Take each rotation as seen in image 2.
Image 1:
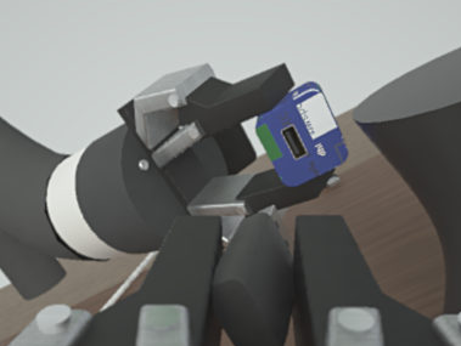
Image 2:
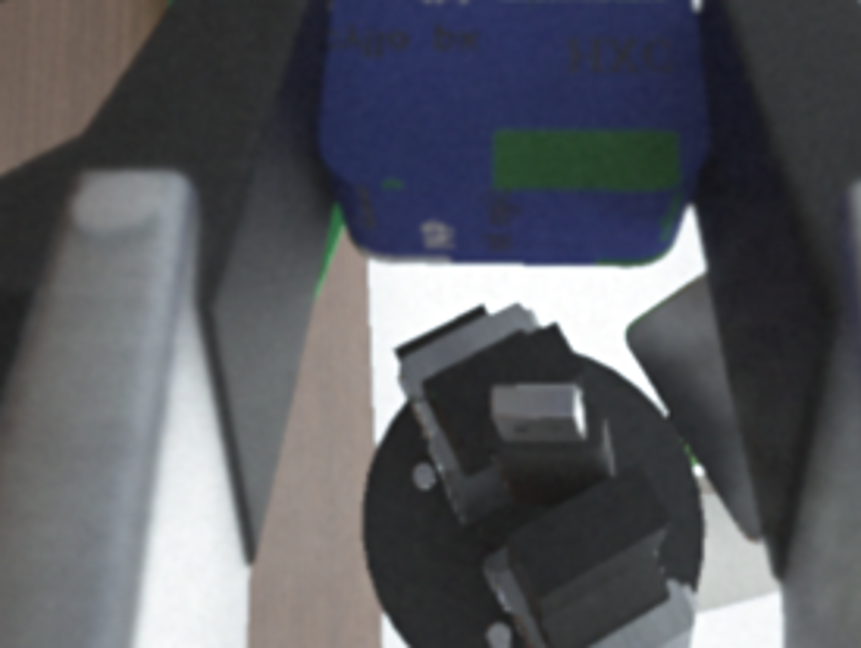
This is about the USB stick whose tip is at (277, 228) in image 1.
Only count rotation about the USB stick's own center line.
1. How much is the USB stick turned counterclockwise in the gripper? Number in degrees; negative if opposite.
-28
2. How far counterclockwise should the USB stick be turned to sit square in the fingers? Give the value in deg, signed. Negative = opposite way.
28
